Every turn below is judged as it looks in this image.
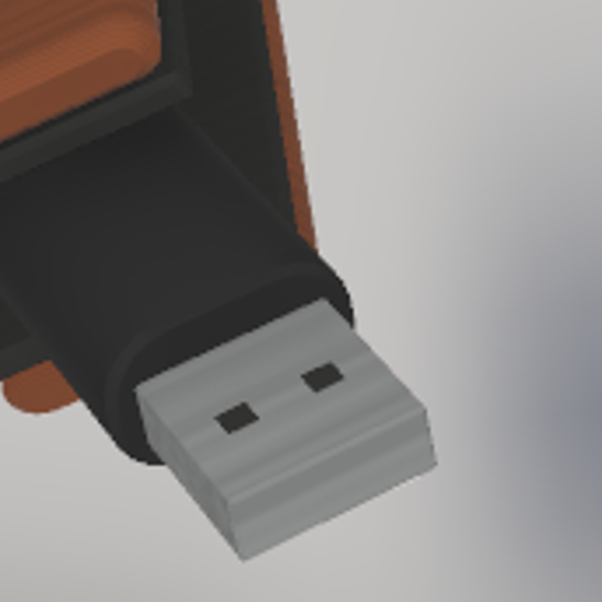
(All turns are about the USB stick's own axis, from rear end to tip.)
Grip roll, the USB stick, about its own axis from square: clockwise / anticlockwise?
Clockwise
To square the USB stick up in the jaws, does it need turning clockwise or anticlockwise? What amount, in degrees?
18 degrees anticlockwise
